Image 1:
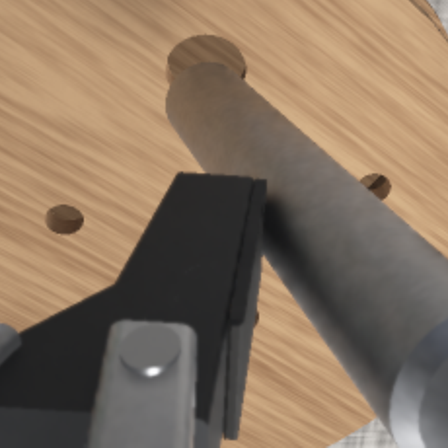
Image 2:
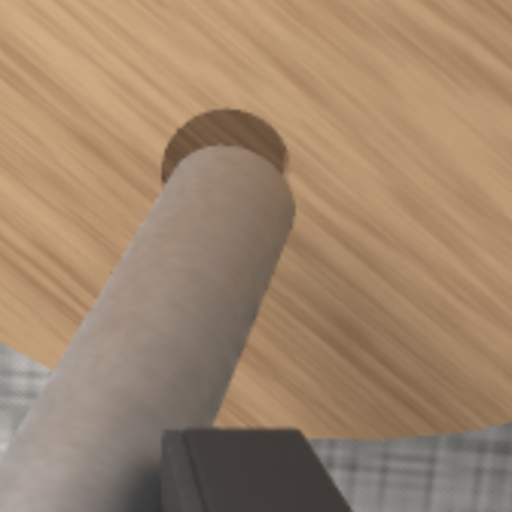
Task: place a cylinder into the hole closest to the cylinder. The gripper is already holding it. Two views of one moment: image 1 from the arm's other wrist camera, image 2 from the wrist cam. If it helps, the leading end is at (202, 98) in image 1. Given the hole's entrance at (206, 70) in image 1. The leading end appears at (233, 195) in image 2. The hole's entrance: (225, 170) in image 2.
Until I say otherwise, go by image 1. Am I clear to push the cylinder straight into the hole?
No. Swing the cylinder's rear end 17° left and 15° to the far side, pivoting on its leading end. Then push it straight in.
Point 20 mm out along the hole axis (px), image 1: (200, 131)
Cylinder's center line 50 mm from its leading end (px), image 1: (317, 224)
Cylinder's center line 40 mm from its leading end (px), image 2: (116, 431)
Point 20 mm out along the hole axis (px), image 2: (242, 226)
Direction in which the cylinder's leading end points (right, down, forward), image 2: [0.41, -0.42, 0.81]
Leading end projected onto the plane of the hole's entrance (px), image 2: (226, 170)
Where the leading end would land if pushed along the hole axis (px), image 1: (205, 70)

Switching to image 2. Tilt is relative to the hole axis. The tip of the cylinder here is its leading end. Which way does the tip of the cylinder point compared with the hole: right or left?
Right

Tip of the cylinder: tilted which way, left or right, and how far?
21° to the right
